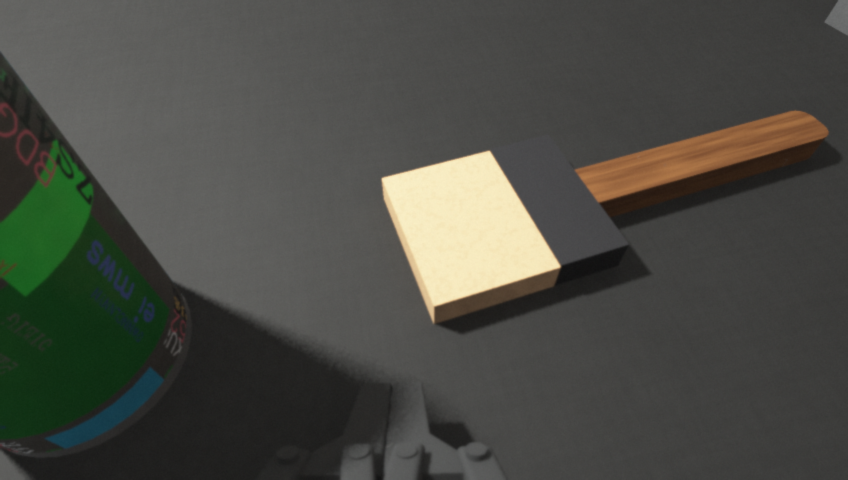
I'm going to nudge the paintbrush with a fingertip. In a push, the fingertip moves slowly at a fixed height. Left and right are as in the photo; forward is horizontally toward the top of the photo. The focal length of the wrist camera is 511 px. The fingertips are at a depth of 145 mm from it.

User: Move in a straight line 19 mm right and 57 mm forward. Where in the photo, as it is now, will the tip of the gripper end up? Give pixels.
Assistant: [451, 248]

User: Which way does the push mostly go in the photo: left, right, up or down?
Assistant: up

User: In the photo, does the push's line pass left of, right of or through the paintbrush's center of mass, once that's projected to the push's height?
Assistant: Left of it

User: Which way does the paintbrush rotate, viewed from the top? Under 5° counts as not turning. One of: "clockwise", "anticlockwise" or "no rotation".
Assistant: clockwise

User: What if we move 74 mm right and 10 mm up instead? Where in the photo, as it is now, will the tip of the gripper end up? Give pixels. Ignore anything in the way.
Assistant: [665, 398]

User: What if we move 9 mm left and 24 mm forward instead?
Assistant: [367, 333]

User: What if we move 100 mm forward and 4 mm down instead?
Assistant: [402, 171]

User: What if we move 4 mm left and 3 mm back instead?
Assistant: [377, 422]
